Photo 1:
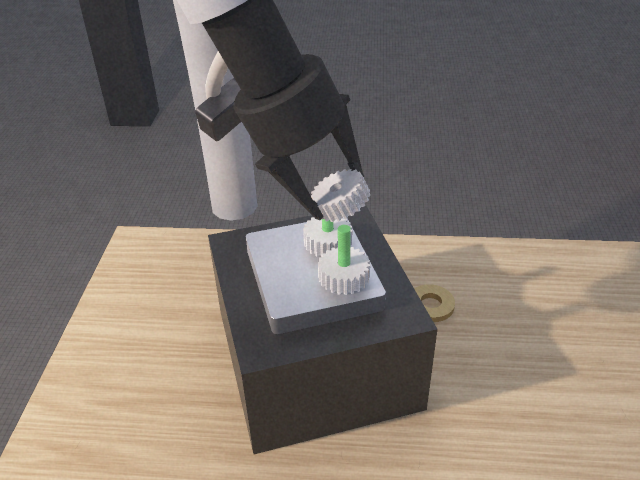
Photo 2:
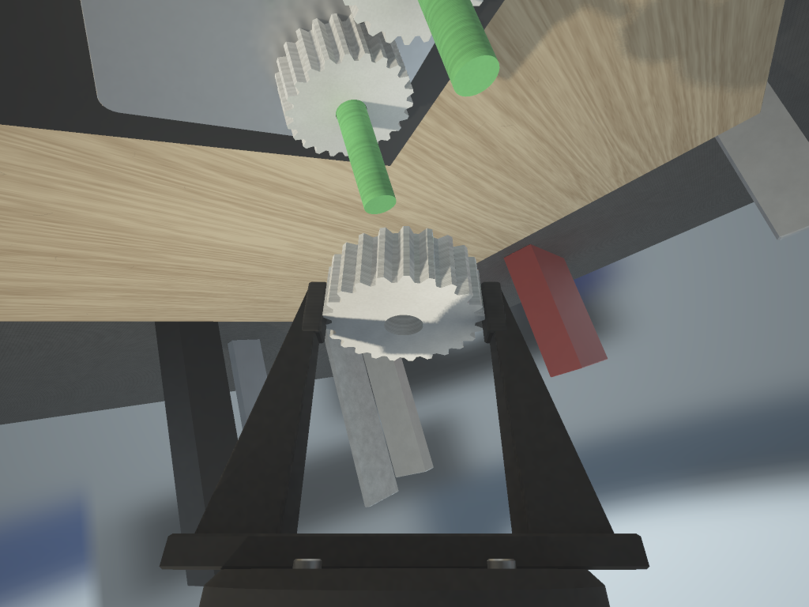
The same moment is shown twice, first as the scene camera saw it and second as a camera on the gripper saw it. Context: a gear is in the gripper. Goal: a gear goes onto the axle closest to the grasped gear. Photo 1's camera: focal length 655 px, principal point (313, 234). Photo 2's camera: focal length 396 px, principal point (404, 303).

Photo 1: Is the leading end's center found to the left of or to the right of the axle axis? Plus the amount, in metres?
0.0000 m
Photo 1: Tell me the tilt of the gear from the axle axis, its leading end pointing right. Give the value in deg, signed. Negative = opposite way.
24
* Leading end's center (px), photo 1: (344, 202)
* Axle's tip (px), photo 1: (344, 228)
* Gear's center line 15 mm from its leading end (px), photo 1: (337, 189)
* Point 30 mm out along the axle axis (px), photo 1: (344, 201)
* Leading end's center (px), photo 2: (403, 279)
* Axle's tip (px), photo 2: (380, 205)
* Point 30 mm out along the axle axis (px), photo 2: (404, 283)
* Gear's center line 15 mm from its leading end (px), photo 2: (403, 318)
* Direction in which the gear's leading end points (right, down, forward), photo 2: [0.00, -0.83, 0.56]
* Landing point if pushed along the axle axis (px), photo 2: (380, 205)
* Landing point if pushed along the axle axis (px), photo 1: (344, 228)
